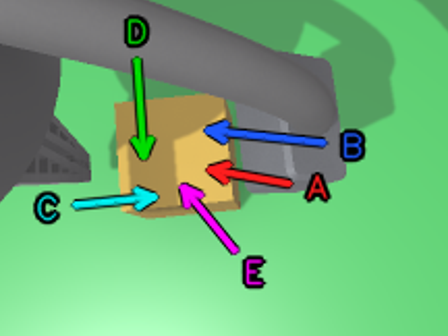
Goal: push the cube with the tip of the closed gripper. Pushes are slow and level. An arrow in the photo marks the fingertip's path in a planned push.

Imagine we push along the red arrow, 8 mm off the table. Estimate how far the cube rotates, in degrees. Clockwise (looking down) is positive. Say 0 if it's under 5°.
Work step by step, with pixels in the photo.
The push goes from [289, 183] to [210, 169].
In the photo, it goes mostly left.
The center of mass is at [182, 160]. Projected to the push's height, it's at [187, 165].
The push's line passes through the center of mass.
Pushing left, through the center of mass, slides it with almost no turn.
Answer: 0
